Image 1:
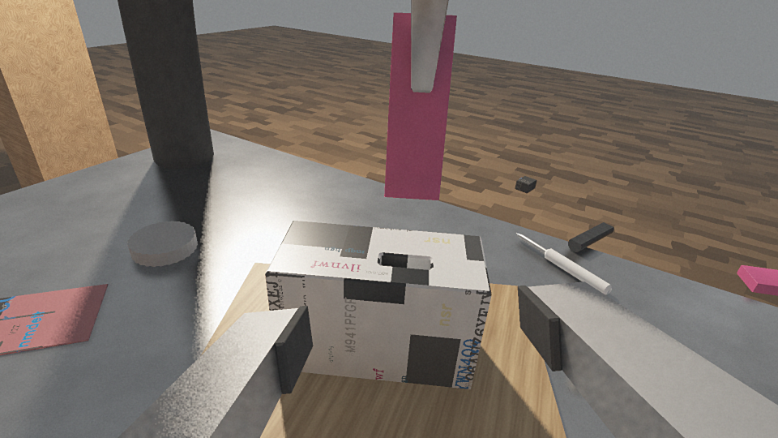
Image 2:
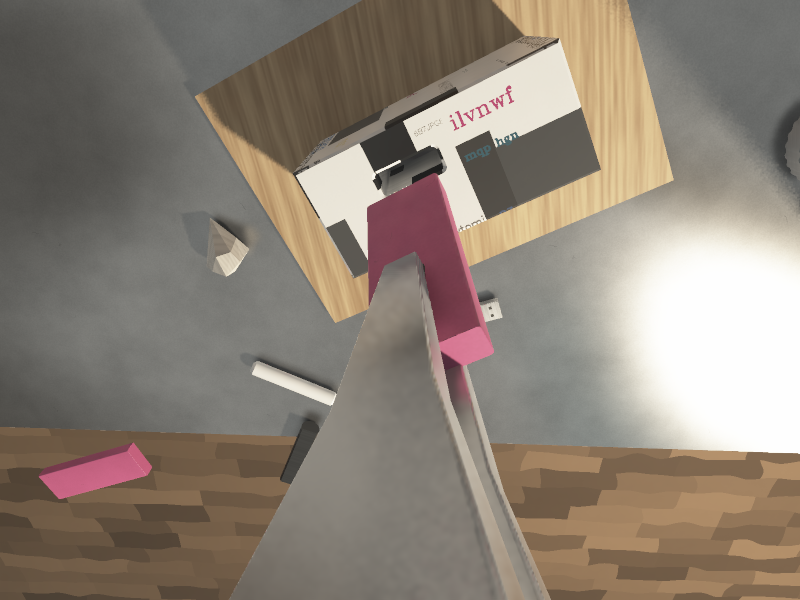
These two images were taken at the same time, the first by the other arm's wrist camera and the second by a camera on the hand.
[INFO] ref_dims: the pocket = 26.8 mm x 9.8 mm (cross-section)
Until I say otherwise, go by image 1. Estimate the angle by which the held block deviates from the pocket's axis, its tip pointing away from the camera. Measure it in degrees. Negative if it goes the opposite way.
-10
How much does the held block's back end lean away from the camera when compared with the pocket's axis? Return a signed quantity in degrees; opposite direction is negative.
10
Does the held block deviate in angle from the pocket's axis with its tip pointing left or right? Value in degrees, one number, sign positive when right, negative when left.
1
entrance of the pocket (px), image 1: (405, 260)
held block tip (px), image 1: (411, 196)
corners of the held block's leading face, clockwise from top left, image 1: (385, 191), (438, 195), (439, 200), (384, 197)
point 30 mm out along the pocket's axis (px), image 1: (409, 210)
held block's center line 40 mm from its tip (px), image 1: (417, 110)
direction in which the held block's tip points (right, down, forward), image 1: [-0.05, 0.93, 0.35]
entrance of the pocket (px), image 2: (409, 172)
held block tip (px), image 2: (406, 200)
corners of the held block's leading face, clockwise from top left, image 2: (365, 207), (435, 171), (447, 194), (378, 227)
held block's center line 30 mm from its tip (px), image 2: (413, 246)
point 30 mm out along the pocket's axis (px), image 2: (407, 193)
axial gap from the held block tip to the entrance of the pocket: 38.0 mm
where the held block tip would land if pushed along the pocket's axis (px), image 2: (408, 172)
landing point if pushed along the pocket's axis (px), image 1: (405, 260)
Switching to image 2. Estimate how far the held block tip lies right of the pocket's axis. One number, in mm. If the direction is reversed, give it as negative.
-0.3
